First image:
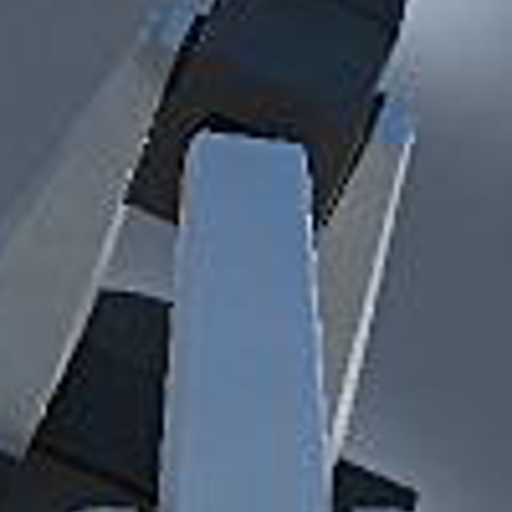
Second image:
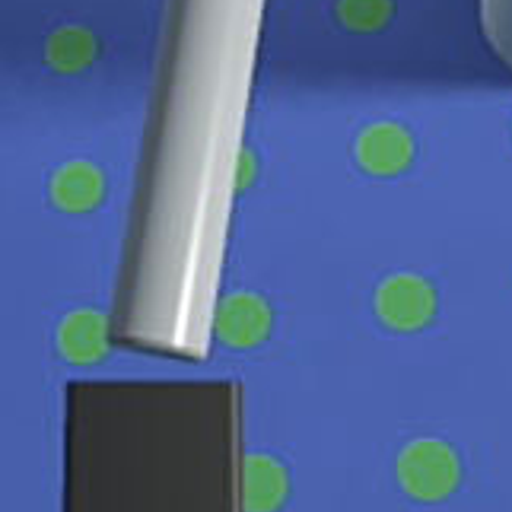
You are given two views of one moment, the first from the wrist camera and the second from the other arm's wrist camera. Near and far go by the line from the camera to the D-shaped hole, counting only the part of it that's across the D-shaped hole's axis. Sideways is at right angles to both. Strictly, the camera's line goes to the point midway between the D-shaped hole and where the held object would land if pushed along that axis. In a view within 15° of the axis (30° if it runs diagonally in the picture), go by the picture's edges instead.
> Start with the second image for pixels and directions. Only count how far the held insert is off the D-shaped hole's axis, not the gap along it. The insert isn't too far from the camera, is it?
Yes, it is.
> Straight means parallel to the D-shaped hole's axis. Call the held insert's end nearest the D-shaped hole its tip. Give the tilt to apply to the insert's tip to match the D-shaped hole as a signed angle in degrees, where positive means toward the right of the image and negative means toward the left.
+9°
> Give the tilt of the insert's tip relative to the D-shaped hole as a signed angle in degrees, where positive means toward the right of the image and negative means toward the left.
-9°
